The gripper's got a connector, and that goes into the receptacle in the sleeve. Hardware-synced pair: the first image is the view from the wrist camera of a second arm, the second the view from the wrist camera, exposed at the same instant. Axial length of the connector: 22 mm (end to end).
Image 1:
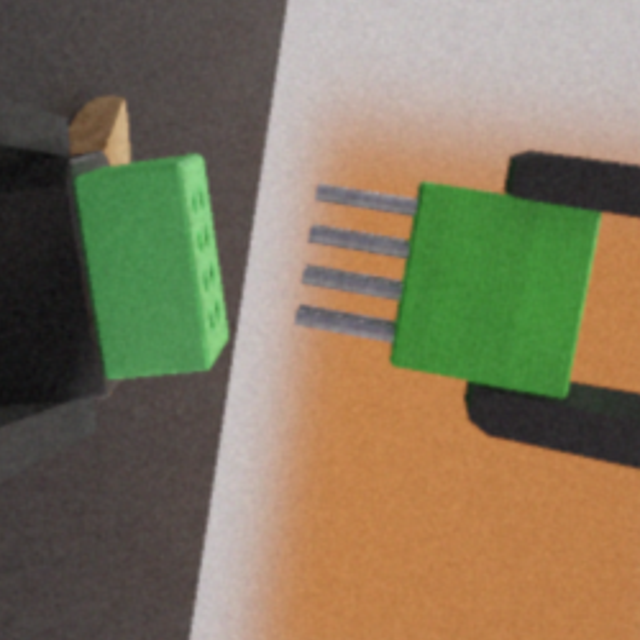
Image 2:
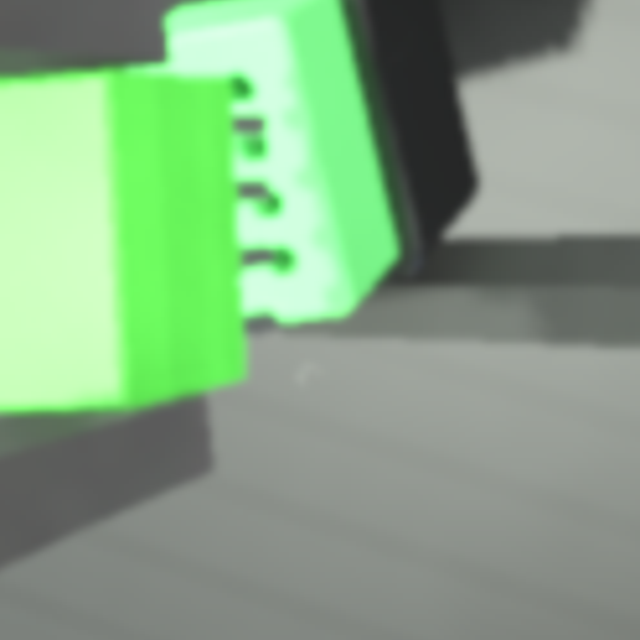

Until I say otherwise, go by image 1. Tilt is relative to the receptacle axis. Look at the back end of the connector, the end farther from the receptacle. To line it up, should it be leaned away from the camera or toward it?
Toward it
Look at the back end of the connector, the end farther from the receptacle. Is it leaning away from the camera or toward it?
Away
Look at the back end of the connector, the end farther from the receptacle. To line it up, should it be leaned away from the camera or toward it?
Toward it
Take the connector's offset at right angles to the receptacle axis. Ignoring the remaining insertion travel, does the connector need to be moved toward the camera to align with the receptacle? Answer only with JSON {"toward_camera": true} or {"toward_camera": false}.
{"toward_camera": false}
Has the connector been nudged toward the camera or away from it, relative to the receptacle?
Toward it
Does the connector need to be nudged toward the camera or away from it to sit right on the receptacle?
Away from it
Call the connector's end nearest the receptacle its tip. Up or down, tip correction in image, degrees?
Down 16°
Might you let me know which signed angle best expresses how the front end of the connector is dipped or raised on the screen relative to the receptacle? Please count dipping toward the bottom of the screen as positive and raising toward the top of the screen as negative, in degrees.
-16°
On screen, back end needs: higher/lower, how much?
Higher, 16°
